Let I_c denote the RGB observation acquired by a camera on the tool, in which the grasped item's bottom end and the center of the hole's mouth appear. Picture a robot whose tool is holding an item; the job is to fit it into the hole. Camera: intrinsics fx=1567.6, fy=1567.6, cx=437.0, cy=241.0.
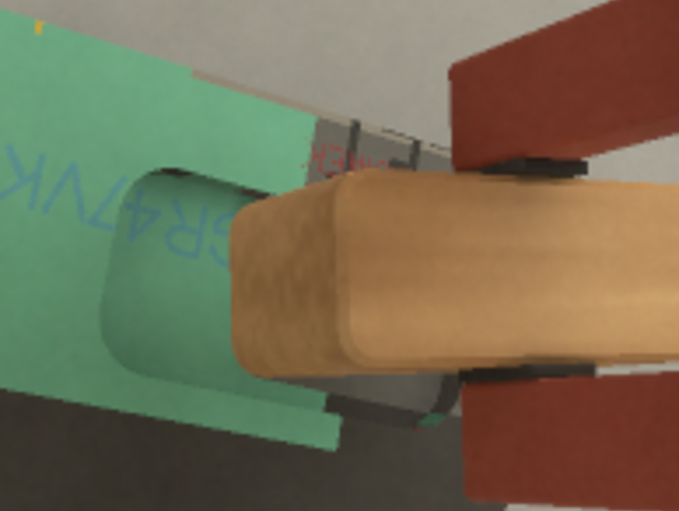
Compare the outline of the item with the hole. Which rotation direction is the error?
Counterclockwise
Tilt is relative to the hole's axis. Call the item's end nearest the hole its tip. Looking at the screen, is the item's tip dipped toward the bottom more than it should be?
Yes
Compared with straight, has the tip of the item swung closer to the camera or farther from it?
farther
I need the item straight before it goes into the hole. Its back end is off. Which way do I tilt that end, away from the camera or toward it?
Away from the camera.
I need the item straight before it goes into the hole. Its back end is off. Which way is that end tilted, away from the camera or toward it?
Toward the camera.
